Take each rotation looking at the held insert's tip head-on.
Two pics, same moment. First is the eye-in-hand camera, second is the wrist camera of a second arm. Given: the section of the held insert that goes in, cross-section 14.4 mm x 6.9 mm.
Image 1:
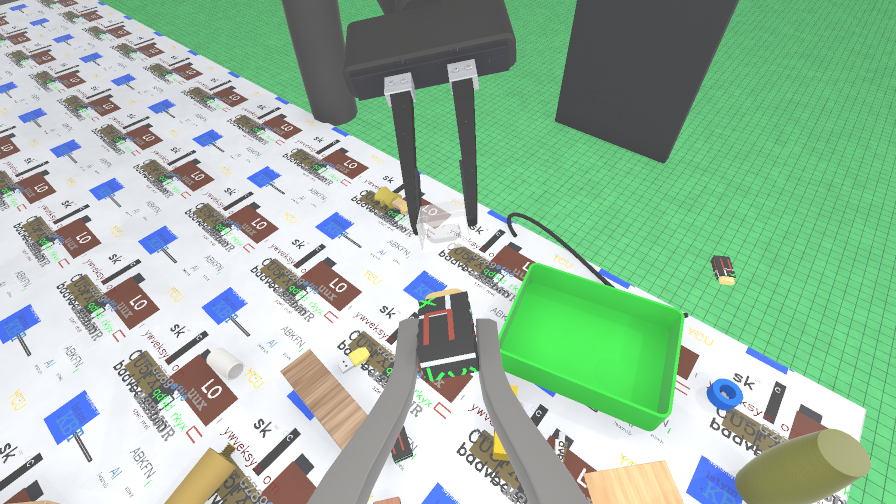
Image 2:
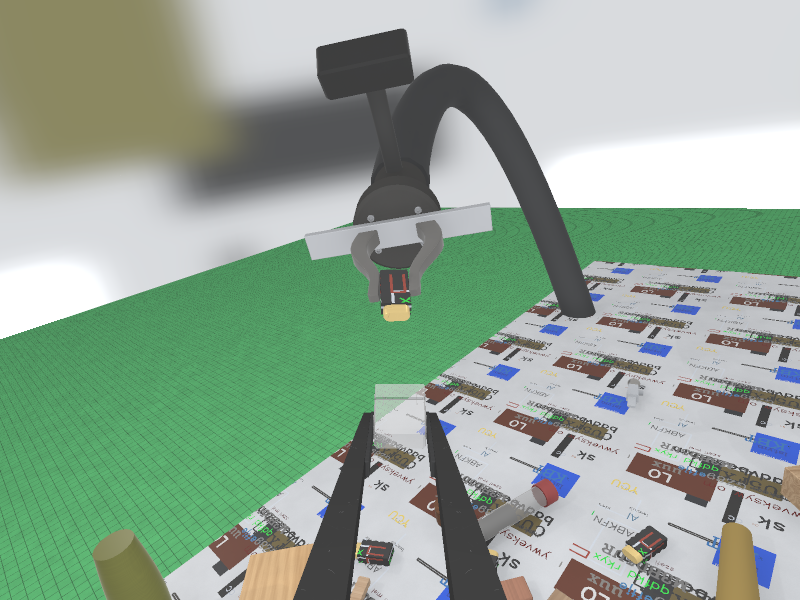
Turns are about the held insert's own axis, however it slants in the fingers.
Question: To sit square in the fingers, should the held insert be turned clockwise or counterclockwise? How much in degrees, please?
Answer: counterclockwise, 12°
